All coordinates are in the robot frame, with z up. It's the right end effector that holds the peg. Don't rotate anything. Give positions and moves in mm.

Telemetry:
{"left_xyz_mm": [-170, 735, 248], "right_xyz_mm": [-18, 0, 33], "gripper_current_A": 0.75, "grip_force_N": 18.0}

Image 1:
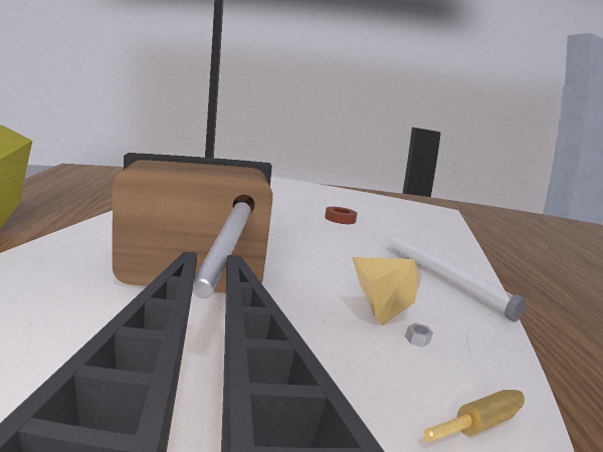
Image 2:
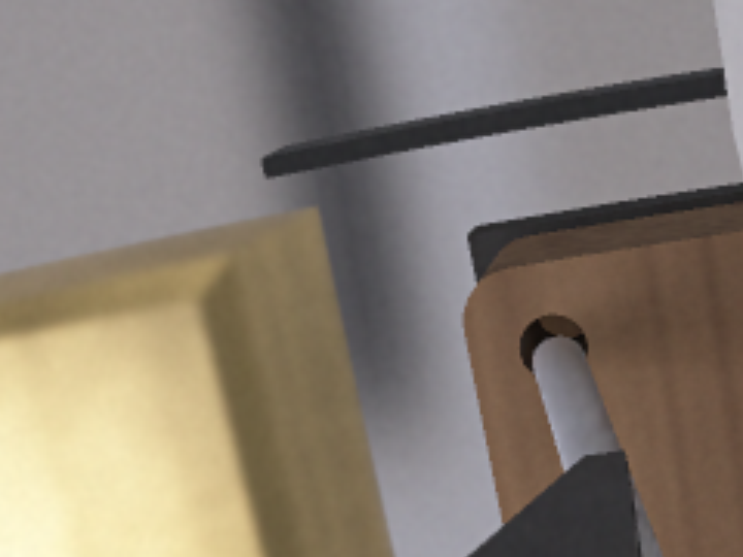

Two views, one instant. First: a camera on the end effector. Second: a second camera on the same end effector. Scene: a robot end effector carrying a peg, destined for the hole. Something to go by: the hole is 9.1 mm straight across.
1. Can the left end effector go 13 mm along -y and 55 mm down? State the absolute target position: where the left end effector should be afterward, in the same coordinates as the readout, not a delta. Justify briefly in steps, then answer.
Now at [-170, 735, 248]
Move by [0, -13, -55]
x: -170 + 0 = -170
y: 735 - 13 = 722
z: 248 - 55 = 193
So: [-170, 722, 193]
